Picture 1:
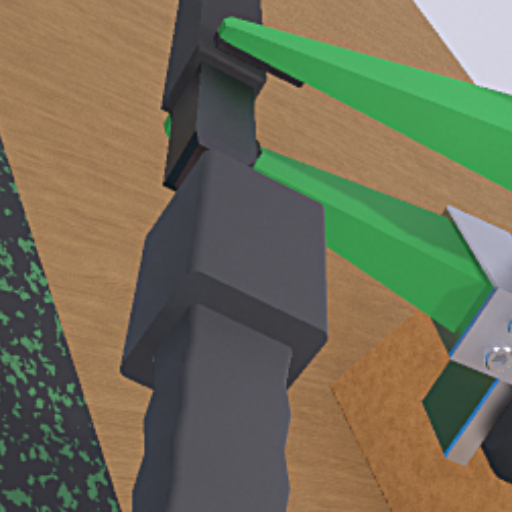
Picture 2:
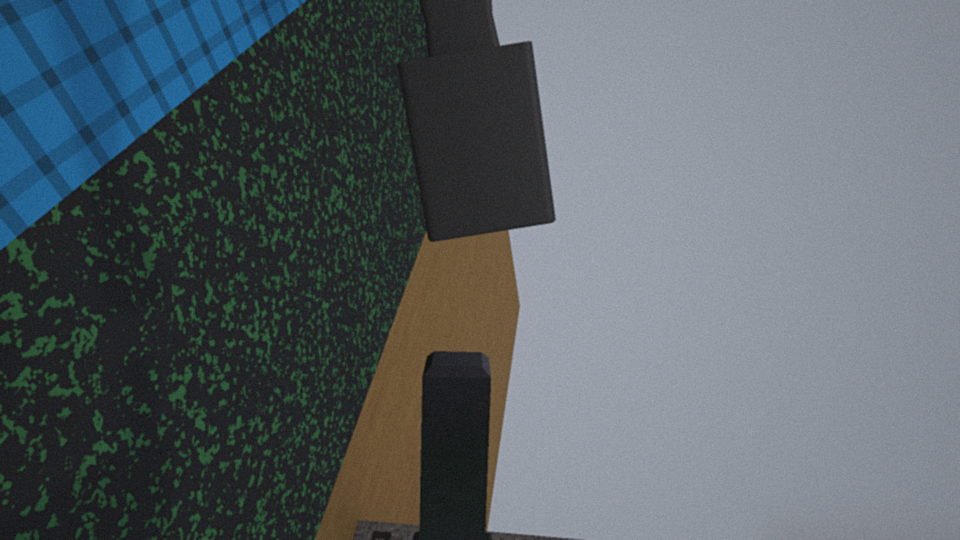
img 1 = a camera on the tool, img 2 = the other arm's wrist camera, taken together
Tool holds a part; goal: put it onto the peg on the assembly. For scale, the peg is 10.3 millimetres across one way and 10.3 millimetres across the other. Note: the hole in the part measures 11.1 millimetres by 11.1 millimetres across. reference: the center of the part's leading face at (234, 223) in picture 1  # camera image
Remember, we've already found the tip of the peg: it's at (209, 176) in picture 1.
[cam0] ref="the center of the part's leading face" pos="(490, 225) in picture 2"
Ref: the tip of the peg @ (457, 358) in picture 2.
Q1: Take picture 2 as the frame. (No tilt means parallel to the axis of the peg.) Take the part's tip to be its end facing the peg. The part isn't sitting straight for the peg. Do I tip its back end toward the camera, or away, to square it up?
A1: Away

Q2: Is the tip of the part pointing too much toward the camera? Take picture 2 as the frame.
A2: No
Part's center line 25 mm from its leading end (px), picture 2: (463, 50)
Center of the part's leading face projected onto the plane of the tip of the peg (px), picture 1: (234, 157)

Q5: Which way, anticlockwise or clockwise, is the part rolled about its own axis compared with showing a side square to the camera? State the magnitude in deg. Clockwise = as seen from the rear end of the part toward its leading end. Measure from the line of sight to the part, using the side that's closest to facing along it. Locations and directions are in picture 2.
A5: 0°
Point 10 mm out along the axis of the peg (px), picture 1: (208, 206)
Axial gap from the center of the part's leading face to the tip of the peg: 21 mm
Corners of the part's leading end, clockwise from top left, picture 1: (207, 144), (328, 205), (258, 297), (141, 241)
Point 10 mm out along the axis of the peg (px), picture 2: (459, 296)
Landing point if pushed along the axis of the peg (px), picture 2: (485, 362)

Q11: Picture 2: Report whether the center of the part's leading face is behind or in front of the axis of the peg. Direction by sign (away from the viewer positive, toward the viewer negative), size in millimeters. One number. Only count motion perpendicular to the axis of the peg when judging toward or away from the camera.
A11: -2
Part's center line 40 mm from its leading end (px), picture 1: (212, 476)

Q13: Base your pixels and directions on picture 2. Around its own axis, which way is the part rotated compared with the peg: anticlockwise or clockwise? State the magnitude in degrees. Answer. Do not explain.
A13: Clockwise, 1°

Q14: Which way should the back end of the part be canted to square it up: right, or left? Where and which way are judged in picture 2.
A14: It should be canted right.

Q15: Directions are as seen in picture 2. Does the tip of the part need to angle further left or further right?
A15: Further left

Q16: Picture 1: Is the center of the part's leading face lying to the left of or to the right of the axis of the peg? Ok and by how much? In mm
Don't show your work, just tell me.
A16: Right, 4 mm

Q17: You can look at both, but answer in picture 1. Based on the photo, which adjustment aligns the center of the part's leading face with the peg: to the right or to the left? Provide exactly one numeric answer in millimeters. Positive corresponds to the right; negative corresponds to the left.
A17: -4
